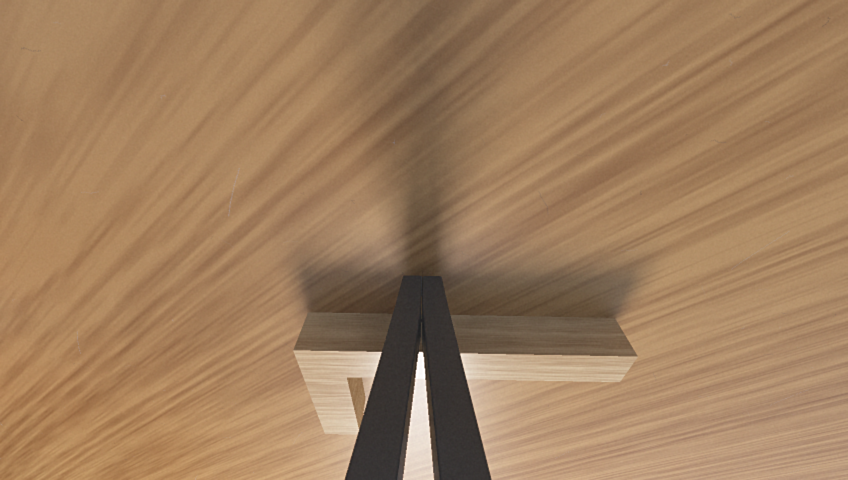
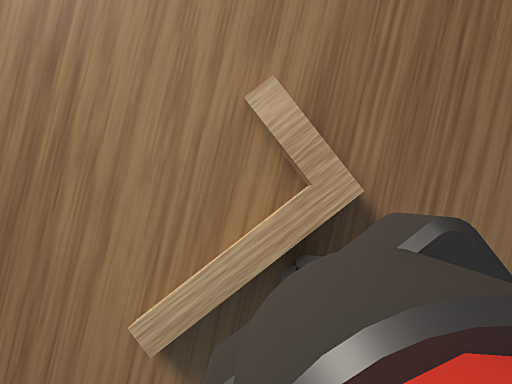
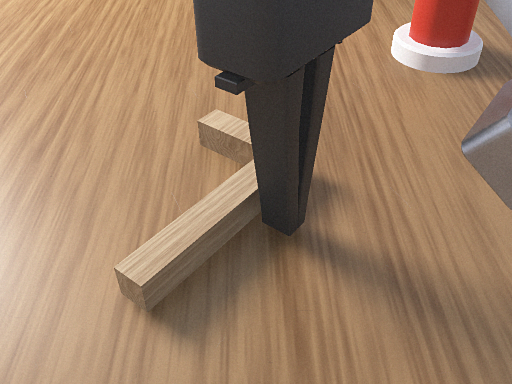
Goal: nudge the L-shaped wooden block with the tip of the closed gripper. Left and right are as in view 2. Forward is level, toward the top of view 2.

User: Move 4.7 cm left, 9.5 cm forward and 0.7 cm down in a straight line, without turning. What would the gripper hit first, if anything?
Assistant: The L-shaped wooden block
